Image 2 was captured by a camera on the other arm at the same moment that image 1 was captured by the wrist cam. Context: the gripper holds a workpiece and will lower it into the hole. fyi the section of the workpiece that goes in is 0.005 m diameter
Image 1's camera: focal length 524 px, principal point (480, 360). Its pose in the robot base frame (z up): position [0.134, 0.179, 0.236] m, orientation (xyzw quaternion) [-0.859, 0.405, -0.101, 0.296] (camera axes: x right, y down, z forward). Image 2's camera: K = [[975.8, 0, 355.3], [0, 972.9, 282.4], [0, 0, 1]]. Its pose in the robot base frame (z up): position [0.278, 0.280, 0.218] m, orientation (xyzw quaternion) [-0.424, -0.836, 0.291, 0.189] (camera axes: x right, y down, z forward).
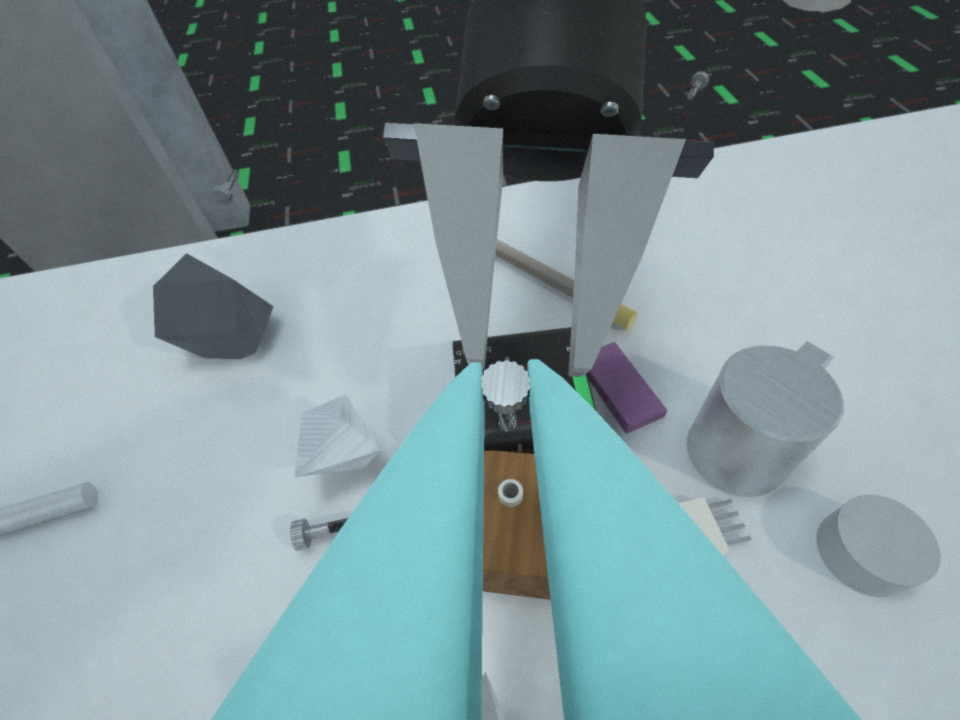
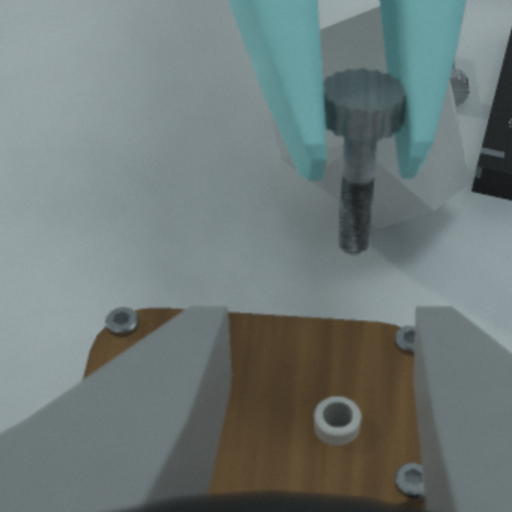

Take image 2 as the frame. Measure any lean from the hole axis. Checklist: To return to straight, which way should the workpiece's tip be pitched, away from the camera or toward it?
The tip should be pitched 9° away from the camera.
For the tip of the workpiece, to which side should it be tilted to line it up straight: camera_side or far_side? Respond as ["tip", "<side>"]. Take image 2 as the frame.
["tip", "far_side"]
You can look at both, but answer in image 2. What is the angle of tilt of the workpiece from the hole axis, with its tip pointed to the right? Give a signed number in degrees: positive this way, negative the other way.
1
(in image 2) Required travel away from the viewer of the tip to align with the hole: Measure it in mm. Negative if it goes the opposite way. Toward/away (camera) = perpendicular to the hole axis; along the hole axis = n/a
0.0
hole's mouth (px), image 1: (510, 490)
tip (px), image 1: (507, 423)
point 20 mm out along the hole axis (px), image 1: (509, 466)
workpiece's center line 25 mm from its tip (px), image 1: (505, 387)
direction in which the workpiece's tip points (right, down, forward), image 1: [0.07, 0.46, 0.89]
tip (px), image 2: (353, 246)
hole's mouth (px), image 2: (337, 414)
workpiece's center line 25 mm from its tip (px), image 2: (362, 106)
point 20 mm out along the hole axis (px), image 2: (344, 353)
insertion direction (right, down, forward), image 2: [-0.07, 0.65, 0.76]
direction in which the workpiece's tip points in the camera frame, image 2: [-0.05, 0.76, 0.65]
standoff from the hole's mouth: 48.5 mm
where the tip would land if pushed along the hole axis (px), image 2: (336, 414)
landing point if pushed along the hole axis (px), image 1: (511, 490)
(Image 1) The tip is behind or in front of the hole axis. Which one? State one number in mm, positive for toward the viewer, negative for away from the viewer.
0.1
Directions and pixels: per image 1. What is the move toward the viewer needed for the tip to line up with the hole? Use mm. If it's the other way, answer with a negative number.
-0.1
